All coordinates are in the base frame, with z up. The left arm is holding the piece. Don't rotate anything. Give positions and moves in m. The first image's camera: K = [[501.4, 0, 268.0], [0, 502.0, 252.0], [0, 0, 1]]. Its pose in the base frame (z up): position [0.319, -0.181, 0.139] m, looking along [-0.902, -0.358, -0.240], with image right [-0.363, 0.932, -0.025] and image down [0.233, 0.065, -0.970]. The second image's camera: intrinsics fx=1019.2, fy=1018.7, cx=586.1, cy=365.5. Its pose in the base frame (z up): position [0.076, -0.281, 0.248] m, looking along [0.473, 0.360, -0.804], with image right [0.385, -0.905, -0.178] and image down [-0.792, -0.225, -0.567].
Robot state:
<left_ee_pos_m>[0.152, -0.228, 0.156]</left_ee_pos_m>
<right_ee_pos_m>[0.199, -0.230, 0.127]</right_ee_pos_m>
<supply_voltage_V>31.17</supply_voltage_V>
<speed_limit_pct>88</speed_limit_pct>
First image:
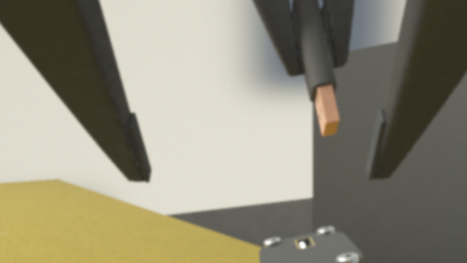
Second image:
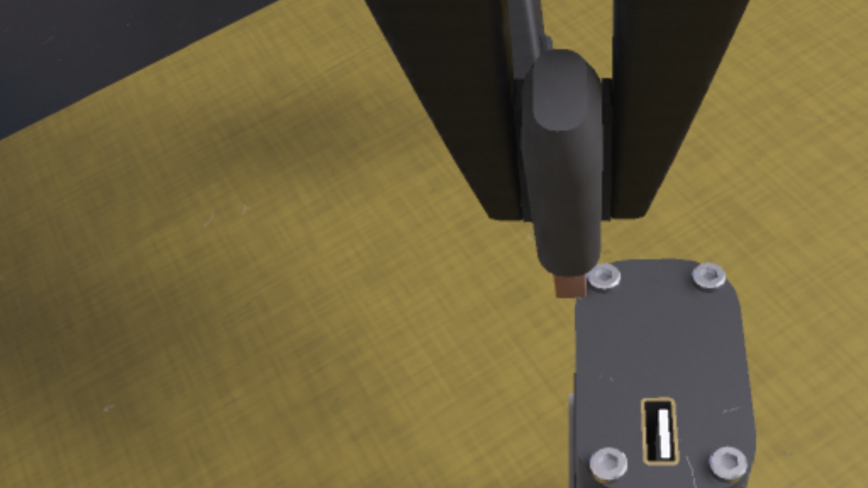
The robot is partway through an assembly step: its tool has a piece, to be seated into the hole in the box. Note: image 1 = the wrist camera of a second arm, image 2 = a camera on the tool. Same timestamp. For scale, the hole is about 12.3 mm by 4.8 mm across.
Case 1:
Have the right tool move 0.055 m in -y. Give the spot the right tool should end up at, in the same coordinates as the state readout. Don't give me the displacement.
[0.199, -0.285, 0.127]
